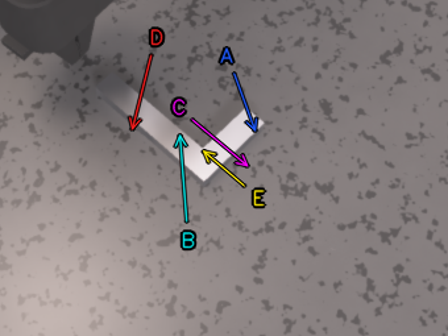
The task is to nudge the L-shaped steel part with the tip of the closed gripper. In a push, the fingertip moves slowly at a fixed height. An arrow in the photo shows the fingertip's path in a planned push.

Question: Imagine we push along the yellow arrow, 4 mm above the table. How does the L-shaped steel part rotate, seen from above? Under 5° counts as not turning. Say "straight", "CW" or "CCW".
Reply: straight
